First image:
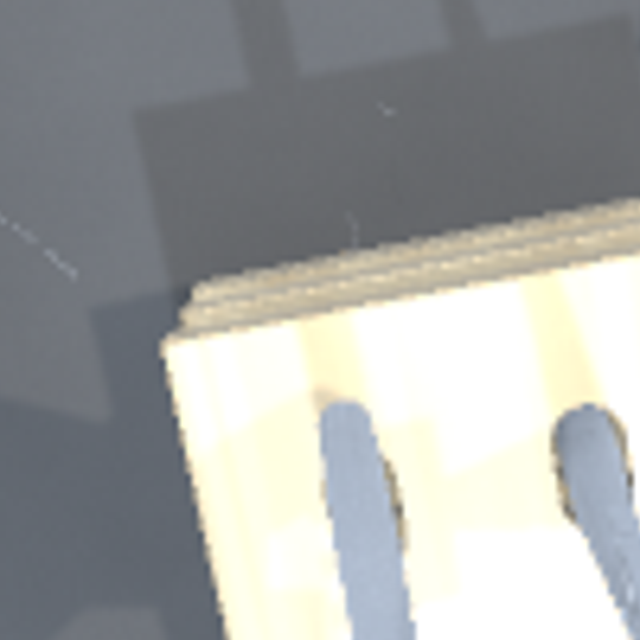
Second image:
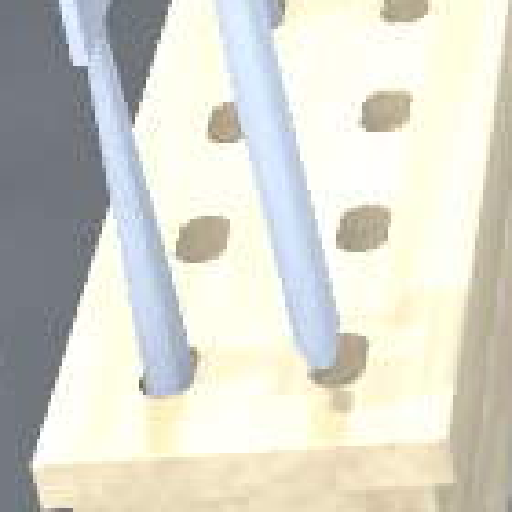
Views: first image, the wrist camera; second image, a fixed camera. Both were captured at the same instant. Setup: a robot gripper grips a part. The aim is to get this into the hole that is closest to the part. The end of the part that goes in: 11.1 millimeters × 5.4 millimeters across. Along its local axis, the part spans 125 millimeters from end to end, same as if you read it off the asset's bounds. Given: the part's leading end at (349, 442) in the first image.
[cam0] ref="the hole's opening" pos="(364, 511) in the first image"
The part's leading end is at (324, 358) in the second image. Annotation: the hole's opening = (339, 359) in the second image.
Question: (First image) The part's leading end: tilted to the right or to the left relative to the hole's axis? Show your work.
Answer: Leading end at (349, 442)
50 mm back along its center line: (379, 614)
If it were straight, that would be at (332, 577)
The difference has a component of 46.7 px to the right
At about 12.69 px/mm, that's 46.7 / 12.69 = 3.7 mm
Its back end leans asin(3.7 / 50) = 4° that way, so its leading end points to the left
Answer: Left
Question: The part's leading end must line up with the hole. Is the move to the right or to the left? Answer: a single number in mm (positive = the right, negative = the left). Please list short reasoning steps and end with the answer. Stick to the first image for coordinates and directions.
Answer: Leading end at (349, 442), hole at (364, 511)
Gap along the axis ≈ 5.8 mm
Pushed straight in, it lands at (350, 430)
Its miss has a component of 13.4 px to the left
Scale that way ≈ 9.87 px/mm
Offset = 13.4 / 9.87 = 1.4 mm
Answer: 1.4
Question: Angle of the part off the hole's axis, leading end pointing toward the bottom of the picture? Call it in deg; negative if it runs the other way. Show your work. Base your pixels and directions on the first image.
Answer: Leading end at (349, 442)
50 mm back along its center line: (379, 614)
If it were straight, that would be at (332, 577)
The difference has a component of 38.5 px toward the bottom of the picture
At about 12.23 px/mm, that's 38.5 / 12.23 = 3.1 mm
Its back end leans asin(3.1 / 50) = 4° that way, so its leading end points toward the top of the picture
Answer: -4
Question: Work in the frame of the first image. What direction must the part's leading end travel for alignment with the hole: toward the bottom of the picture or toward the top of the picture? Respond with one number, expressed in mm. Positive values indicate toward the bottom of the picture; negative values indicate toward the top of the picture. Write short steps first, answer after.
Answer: Leading end at (349, 442), hole at (364, 511)
Gap along the axis ≈ 5.8 mm
Pushed straight in, it lands at (350, 430)
Its miss has a component of 80.3 px toward the top of the picture
Scale that way ≈ 9.67 px/mm
Offset = 80.3 / 9.67 = 8.3 mm
Answer: 8.3
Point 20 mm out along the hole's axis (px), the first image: (360, 561)
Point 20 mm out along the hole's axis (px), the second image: (315, 234)
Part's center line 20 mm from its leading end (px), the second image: (292, 225)
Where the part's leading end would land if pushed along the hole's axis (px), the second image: (331, 394)
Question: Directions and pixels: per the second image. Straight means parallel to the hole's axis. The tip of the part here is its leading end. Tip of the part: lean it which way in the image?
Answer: Left
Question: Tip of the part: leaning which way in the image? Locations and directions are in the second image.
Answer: Right
